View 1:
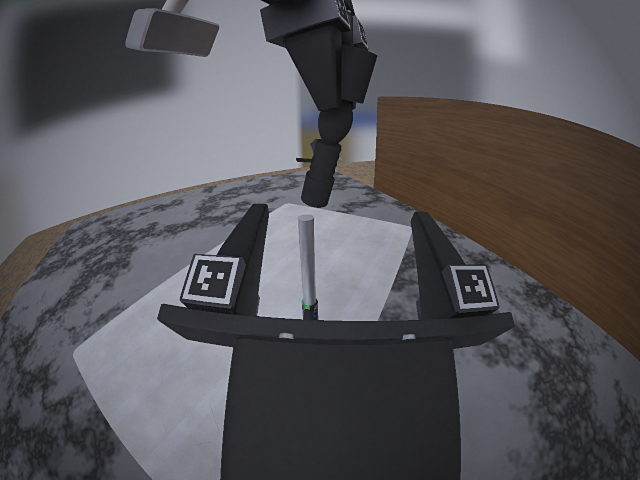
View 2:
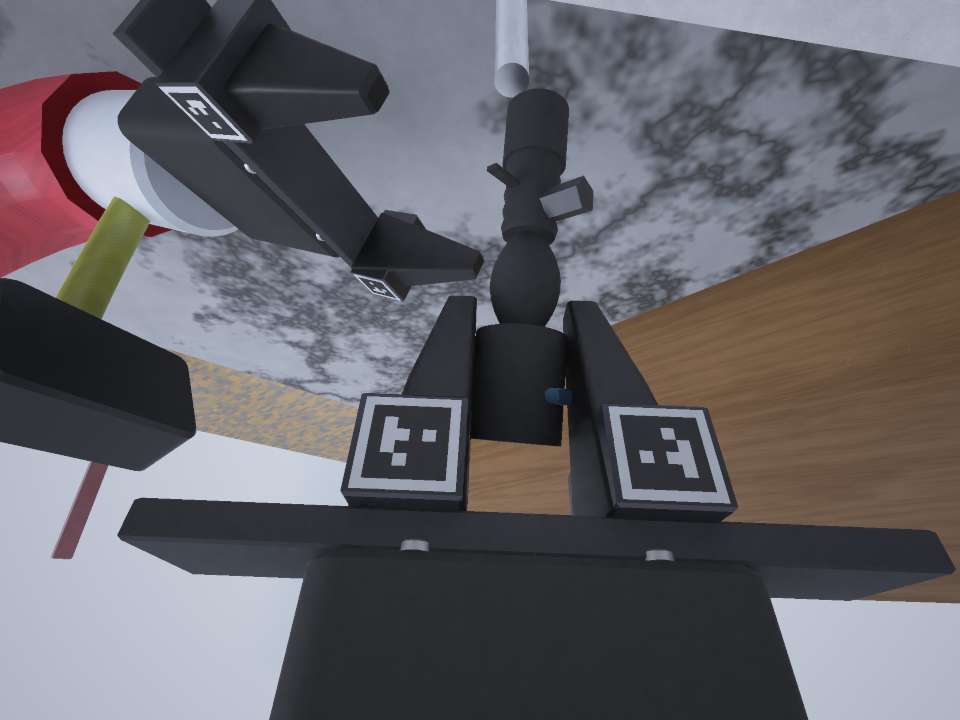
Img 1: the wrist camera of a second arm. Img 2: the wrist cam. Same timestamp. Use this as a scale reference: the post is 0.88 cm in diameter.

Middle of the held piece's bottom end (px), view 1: (314, 200)
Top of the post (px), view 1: (305, 217)
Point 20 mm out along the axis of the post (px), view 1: (304, 182)
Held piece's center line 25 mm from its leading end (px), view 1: (325, 159)
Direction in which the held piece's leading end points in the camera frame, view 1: [-0.23, 0.76, 0.60]
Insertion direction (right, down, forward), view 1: [0.01, 0.87, 0.49]
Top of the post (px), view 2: (511, 80)
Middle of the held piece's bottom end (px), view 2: (538, 110)
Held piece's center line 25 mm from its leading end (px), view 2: (531, 203)
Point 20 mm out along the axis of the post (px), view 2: (511, 134)
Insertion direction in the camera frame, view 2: [0.03, -0.90, 0.44]
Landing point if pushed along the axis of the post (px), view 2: (537, 91)
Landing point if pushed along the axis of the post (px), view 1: (314, 213)

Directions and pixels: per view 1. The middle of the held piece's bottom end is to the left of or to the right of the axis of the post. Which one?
Right

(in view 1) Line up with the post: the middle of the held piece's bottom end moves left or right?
Left

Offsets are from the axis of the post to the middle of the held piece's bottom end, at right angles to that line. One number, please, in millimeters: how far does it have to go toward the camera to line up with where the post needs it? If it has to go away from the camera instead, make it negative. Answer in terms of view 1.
+5 mm

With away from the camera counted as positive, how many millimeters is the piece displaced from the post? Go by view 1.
5 mm

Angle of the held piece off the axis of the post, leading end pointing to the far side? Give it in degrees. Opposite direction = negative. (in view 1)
10

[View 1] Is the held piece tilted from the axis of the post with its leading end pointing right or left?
Left

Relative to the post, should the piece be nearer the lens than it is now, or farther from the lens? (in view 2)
Nearer

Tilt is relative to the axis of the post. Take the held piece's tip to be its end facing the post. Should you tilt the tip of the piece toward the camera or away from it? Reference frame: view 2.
away

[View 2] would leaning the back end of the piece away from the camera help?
no
